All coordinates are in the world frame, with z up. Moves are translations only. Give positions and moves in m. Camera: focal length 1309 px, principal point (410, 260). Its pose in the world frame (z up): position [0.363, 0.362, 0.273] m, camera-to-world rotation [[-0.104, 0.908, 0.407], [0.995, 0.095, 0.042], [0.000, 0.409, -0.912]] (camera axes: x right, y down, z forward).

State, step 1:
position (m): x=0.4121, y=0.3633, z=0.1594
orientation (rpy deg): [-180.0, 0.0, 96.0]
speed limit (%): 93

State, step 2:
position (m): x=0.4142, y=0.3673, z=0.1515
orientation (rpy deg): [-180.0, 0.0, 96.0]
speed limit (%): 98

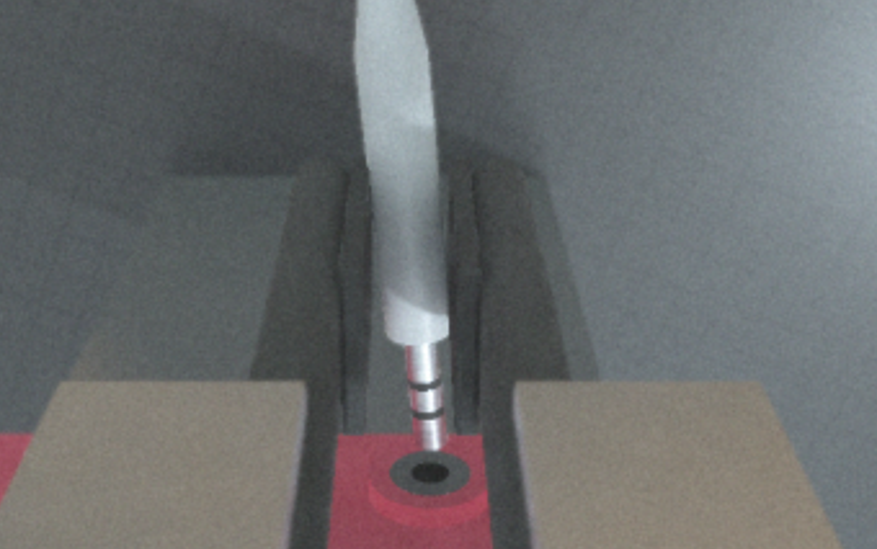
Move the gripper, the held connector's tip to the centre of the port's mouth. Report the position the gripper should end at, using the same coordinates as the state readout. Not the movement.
x=0.4194, y=0.3678, z=0.1489
